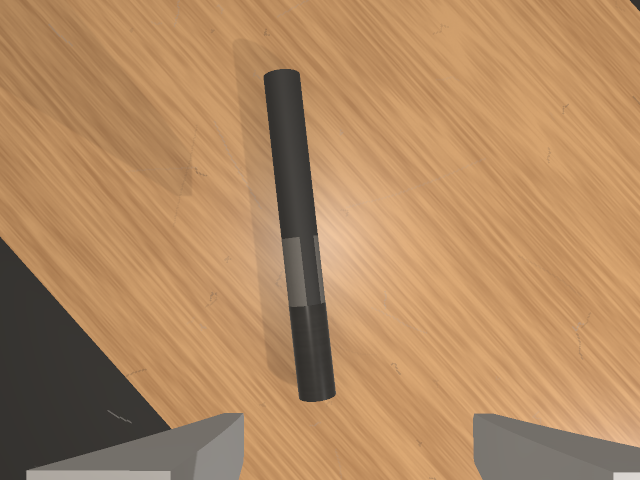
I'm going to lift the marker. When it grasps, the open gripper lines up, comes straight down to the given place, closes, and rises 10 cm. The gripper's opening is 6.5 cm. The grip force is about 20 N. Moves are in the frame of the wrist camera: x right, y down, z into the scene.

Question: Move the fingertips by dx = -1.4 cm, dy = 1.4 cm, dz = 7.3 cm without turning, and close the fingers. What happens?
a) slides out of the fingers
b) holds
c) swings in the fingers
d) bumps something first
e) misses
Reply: b

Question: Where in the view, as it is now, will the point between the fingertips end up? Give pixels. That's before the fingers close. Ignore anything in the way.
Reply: [311, 401]

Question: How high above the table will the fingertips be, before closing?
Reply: 0.7 cm
